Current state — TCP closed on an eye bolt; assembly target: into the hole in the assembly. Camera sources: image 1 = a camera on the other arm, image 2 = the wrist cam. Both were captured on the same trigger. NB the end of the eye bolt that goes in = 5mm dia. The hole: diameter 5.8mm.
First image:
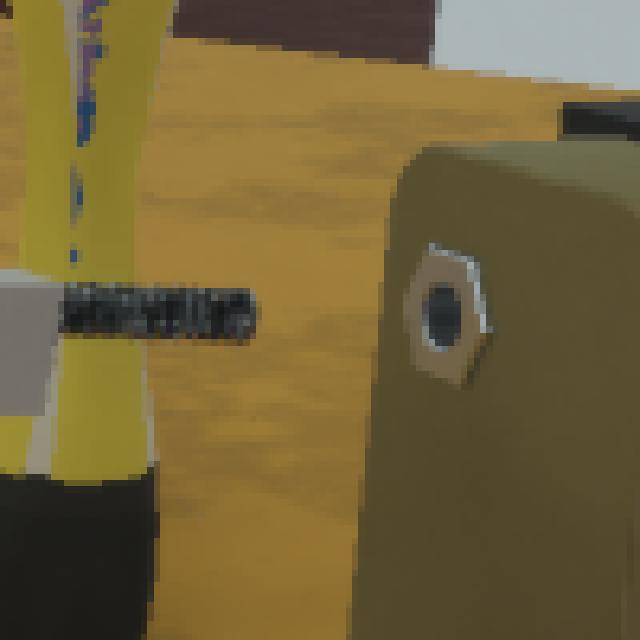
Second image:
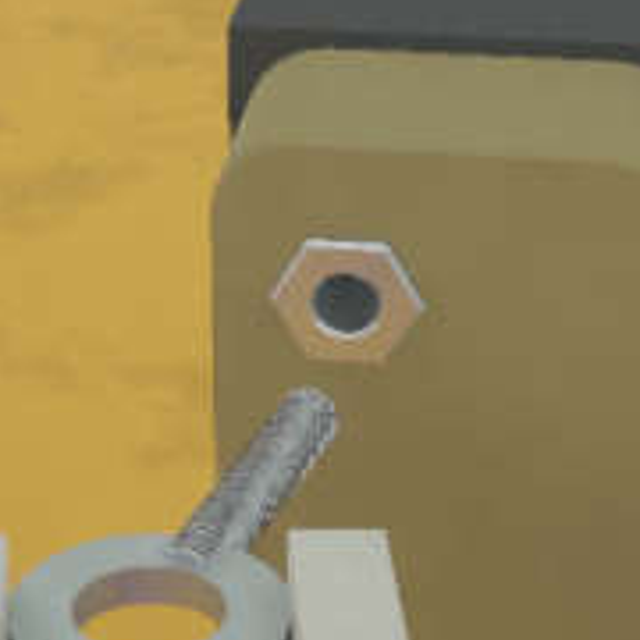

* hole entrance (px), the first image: (441, 316)
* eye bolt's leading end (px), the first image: (248, 316)
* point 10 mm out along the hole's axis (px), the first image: (347, 323)
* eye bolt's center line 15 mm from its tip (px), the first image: (84, 310)
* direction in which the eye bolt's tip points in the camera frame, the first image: [0.97, 0.00, 0.24]
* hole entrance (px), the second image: (345, 305)
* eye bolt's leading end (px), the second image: (309, 416)
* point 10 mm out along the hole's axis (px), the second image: (330, 363)
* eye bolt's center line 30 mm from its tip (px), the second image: (158, 616)
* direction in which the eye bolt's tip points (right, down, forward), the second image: [0.41, -0.43, 0.81]
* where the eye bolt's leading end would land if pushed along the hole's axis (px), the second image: (343, 293)
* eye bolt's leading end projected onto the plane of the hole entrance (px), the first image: (440, 303)
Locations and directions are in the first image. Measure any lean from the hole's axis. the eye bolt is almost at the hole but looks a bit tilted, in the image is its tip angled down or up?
its tip is angled down.
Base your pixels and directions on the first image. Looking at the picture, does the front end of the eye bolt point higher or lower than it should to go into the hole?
lower
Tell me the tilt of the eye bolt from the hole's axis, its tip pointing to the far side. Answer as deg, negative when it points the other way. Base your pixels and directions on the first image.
-11
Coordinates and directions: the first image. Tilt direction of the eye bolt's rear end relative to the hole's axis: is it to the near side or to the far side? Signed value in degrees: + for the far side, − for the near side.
11
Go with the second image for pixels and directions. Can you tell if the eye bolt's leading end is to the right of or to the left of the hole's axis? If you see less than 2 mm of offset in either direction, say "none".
none
